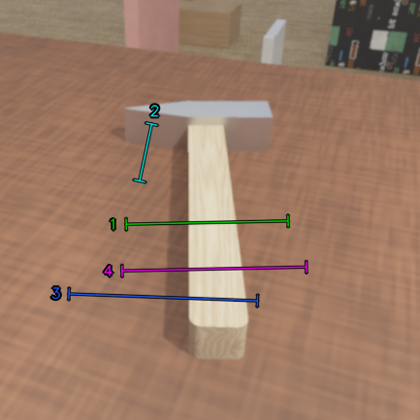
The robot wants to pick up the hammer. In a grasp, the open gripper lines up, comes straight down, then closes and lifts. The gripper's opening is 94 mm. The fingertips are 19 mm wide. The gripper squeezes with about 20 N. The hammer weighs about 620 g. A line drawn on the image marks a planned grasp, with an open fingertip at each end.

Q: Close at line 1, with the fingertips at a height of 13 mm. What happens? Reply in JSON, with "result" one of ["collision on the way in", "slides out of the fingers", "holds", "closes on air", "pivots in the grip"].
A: {"result": "pivots in the grip"}
